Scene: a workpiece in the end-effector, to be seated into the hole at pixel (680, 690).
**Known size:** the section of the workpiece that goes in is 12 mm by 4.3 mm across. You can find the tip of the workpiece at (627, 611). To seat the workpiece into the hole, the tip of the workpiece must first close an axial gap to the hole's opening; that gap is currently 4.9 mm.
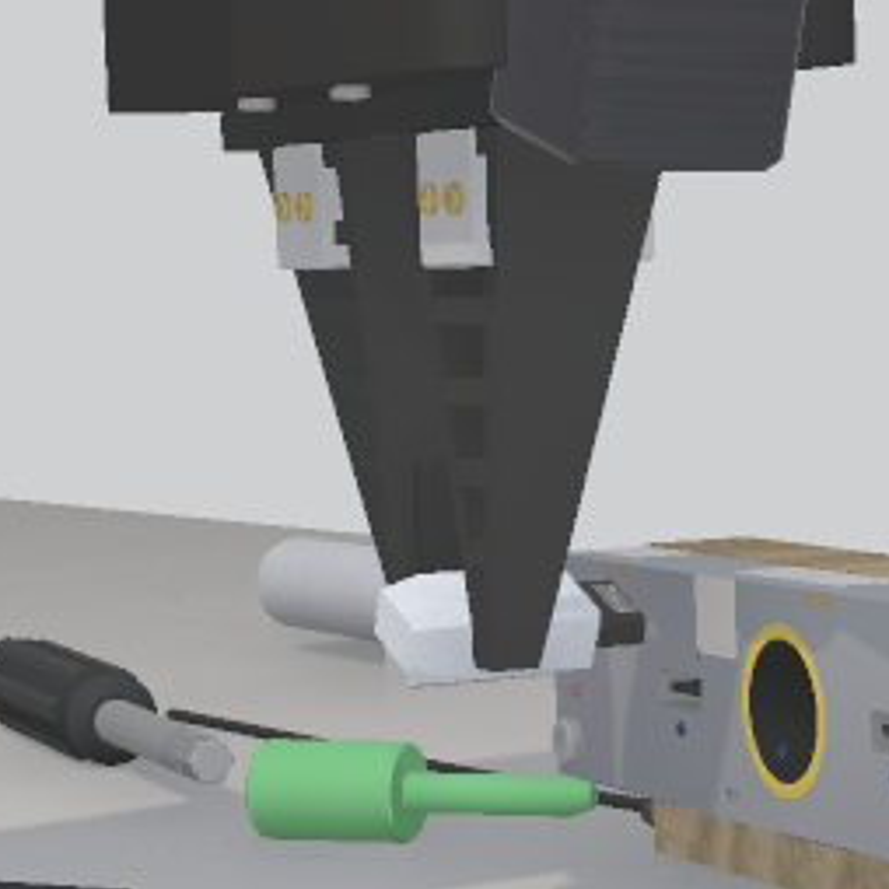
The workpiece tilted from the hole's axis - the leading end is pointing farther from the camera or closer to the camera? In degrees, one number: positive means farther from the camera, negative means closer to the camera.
0
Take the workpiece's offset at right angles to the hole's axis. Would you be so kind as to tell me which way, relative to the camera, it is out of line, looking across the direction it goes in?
Away from the camera
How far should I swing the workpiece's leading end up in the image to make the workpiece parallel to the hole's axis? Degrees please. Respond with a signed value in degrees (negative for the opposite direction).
0
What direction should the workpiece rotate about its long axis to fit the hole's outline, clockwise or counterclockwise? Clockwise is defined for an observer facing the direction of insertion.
Counterclockwise
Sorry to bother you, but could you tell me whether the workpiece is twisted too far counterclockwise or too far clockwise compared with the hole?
Clockwise
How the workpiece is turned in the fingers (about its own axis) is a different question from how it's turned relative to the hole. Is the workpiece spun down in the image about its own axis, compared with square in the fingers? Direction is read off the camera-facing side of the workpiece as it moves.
Yes
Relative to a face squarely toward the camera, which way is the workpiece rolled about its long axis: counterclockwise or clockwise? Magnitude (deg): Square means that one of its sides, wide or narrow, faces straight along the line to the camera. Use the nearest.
29° clockwise
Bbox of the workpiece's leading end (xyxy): [607, 577, 647, 645]
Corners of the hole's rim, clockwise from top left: (659, 667), (701, 675), (702, 713), (660, 704)
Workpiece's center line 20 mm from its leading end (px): (493, 622)
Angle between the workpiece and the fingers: 90°
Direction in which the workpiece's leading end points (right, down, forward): [0.90, -0.08, 0.43]
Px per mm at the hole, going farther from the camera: 3.2
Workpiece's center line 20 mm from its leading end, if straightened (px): (493, 622)
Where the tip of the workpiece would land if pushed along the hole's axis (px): (659, 609)
